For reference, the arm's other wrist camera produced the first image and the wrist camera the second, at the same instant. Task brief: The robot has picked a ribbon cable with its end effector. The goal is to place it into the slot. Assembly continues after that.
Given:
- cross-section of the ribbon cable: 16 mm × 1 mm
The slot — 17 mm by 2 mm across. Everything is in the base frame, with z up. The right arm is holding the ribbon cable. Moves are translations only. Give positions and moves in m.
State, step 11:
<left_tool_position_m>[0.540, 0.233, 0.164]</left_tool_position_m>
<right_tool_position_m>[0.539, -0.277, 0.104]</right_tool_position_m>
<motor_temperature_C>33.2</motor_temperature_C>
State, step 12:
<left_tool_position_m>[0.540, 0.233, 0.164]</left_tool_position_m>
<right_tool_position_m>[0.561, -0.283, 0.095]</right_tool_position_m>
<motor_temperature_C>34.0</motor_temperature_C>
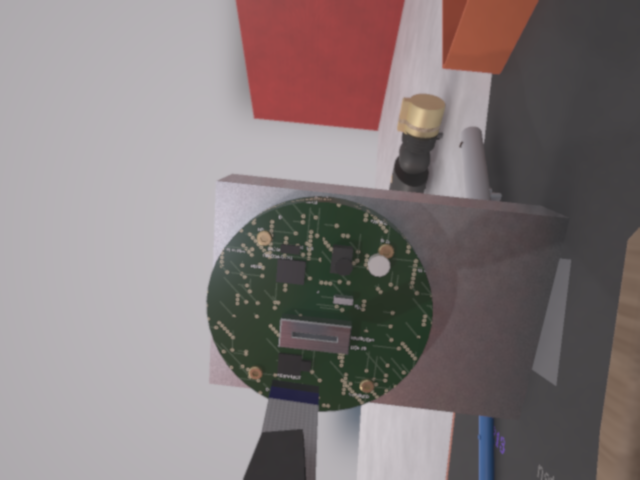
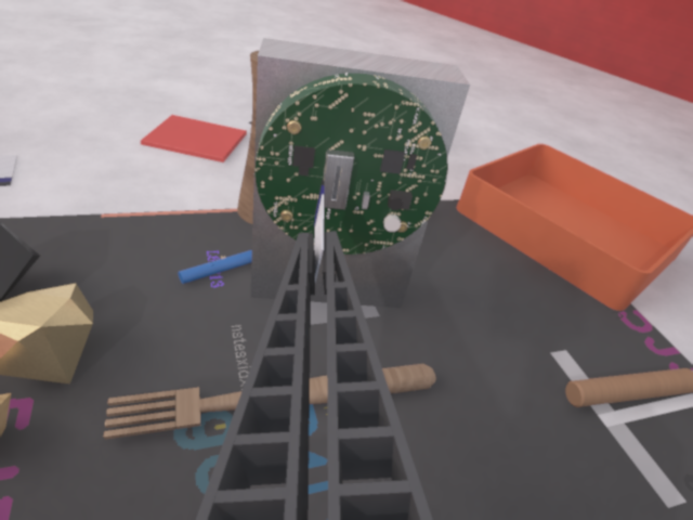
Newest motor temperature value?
34.0 C

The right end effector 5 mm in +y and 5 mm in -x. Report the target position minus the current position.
[-0.005, 0.005, 0.000]

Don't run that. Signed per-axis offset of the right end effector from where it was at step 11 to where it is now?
[0.022, -0.006, -0.009]
